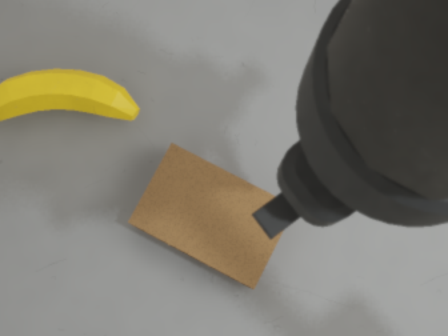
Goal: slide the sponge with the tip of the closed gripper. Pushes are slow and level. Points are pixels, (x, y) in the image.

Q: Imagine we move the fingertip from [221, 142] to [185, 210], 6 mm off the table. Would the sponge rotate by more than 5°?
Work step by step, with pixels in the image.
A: In the image, it goes mostly down.
The center of mass is at [211, 216].
The push's line passes left of the center of mass.
Pushing down, left of the center of mass, turns it counterclockwise.
Answer: Yes.
